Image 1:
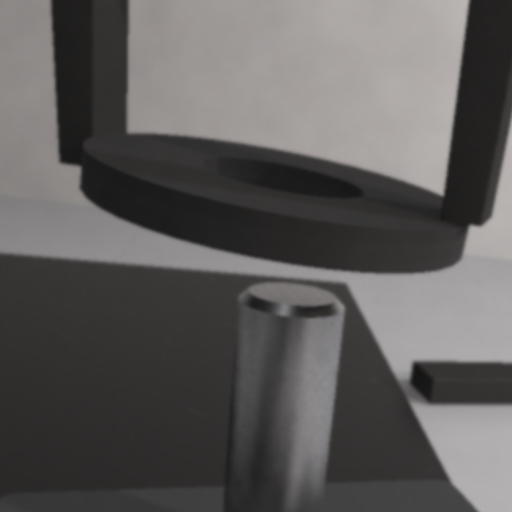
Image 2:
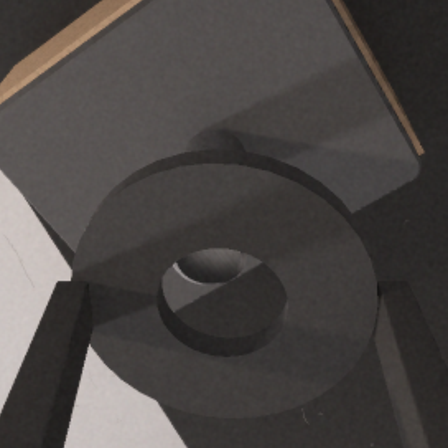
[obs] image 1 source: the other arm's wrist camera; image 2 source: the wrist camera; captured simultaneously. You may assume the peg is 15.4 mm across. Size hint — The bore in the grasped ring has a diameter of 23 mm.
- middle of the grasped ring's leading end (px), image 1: [276, 216]
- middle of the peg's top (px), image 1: [292, 293]
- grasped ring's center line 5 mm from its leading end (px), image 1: [282, 181]
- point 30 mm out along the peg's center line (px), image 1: [313, 75]
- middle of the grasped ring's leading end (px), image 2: [225, 287]
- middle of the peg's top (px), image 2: [208, 256]
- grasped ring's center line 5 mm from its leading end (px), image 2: [222, 303]
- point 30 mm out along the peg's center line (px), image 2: [201, 355]
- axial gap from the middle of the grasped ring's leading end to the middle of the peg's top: 10.5 mm
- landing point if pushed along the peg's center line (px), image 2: [225, 256]
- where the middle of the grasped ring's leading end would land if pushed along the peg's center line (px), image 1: [270, 289]

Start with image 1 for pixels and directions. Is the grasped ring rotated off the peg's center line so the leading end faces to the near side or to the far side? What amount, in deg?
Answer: far side, 1°

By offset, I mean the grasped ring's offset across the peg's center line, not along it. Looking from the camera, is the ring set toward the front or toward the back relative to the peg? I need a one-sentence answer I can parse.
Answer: It is set toward the back.
